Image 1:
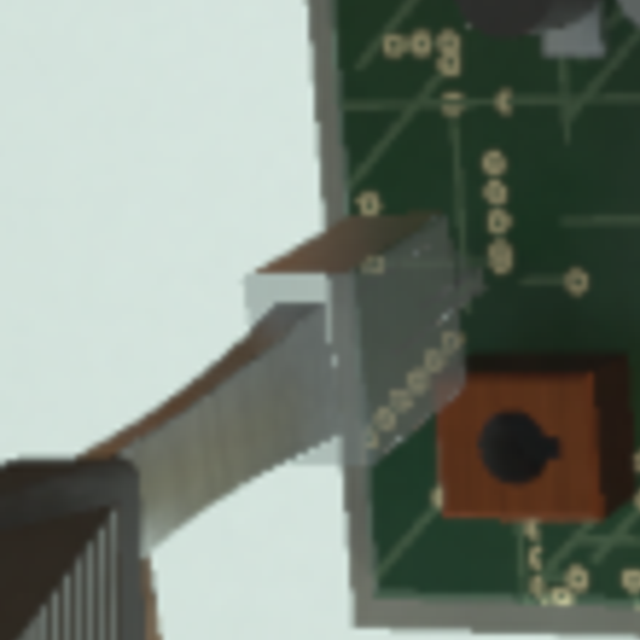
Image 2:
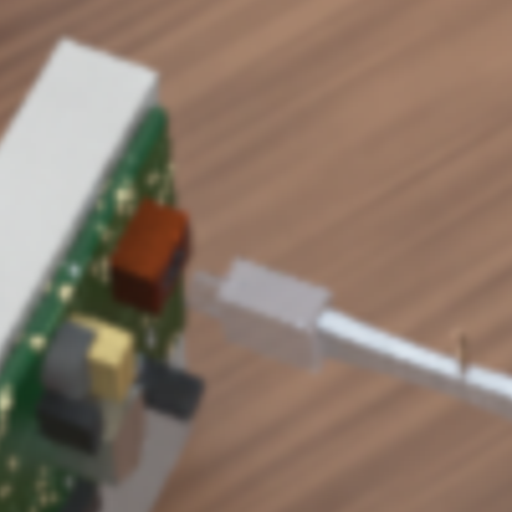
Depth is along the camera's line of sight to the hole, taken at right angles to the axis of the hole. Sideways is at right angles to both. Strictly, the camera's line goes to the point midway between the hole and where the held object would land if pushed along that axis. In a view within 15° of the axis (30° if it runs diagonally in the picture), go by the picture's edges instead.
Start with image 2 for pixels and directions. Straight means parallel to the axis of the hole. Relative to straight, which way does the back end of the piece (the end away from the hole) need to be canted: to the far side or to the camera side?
Far side
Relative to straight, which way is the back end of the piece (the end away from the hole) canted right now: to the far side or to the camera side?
Camera side
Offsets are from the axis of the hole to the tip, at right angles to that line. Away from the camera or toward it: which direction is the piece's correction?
Toward the camera.
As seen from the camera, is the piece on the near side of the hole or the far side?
far
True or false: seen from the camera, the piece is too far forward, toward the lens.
False
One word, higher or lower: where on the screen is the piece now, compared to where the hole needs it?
lower
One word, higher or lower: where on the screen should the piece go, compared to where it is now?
higher
